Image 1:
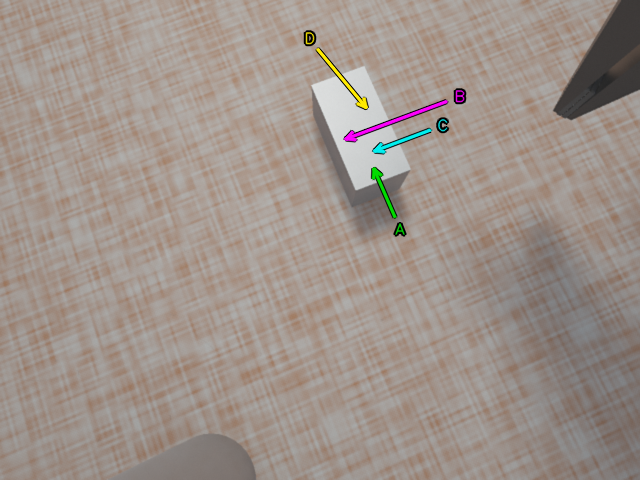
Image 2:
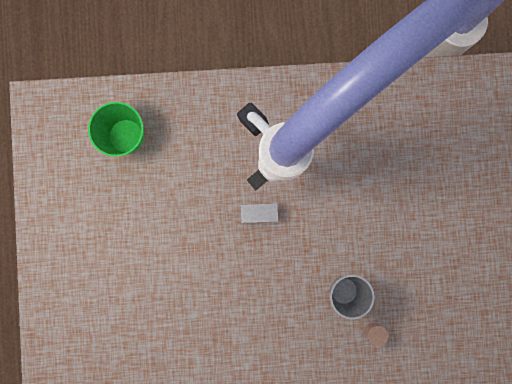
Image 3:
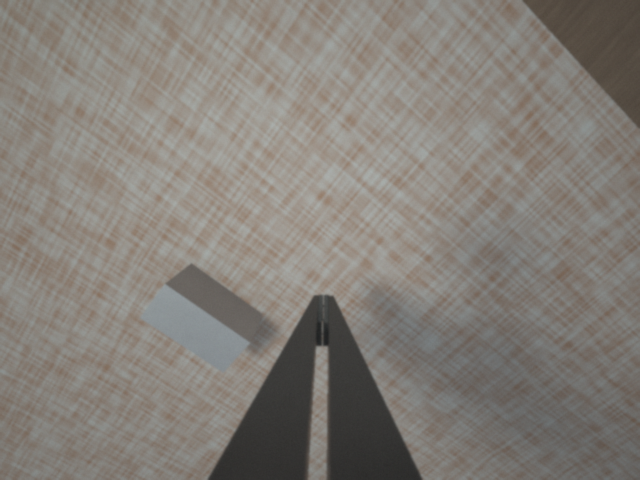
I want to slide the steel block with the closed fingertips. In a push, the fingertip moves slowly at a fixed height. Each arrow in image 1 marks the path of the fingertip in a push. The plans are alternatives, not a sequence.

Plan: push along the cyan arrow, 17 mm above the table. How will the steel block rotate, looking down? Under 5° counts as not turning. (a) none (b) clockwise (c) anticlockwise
b

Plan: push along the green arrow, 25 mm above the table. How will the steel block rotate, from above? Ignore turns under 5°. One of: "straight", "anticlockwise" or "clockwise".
straight
